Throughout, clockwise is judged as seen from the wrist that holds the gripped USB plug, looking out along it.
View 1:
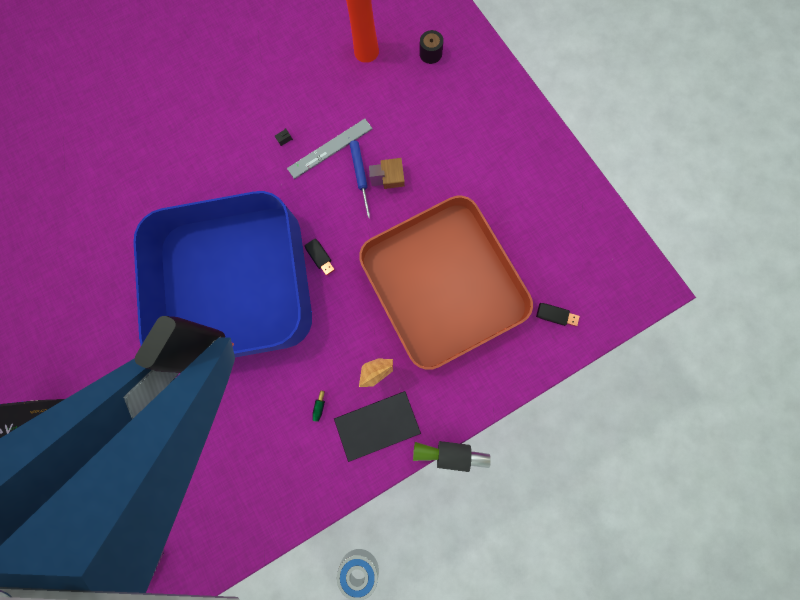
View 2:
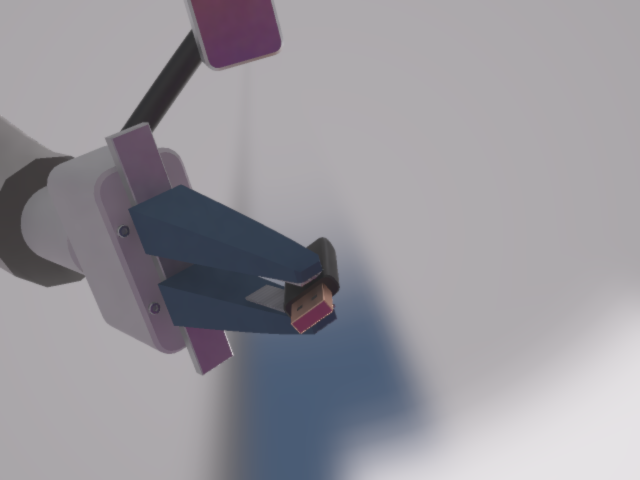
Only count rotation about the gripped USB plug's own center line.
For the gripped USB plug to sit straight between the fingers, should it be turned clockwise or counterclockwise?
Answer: Counterclockwise
